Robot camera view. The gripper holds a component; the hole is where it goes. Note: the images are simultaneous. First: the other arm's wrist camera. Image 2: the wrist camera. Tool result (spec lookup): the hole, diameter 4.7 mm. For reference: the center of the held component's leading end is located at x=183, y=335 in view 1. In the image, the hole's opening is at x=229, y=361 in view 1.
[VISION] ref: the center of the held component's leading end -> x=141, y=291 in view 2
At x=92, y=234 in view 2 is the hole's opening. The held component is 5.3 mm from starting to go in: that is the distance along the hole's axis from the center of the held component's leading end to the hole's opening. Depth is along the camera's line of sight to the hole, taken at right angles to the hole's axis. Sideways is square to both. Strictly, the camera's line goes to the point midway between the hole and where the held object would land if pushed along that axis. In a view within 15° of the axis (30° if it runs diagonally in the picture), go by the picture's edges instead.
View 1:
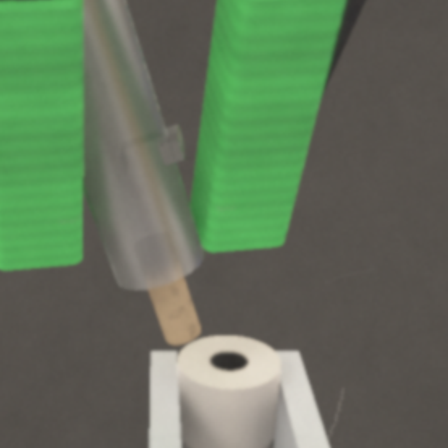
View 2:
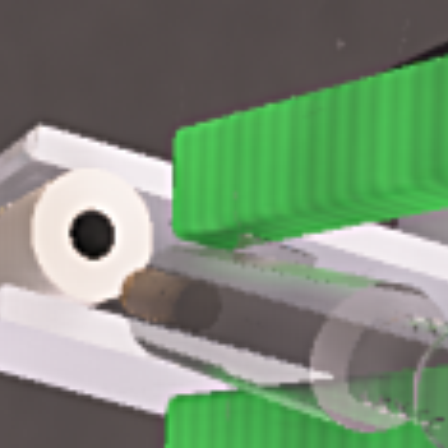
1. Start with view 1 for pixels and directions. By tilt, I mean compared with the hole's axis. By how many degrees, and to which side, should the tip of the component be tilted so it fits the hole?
17.7° to the left

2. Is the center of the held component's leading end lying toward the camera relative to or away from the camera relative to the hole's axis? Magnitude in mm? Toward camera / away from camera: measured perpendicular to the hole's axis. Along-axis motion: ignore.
toward, 3.6 mm

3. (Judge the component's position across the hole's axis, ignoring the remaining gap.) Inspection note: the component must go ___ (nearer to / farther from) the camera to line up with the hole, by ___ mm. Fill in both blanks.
Farther from, 3.6 mm

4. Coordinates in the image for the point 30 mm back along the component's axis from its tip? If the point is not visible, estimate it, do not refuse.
x=93, y=69

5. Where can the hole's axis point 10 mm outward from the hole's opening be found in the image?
x=232, y=284

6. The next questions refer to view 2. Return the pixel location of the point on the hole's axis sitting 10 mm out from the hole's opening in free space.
x=148, y=209

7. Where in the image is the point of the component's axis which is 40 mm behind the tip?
x=385, y=359

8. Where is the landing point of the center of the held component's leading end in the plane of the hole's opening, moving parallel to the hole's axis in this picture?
x=111, y=302

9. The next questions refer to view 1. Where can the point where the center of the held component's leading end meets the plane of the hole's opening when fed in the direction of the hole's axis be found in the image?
x=182, y=375
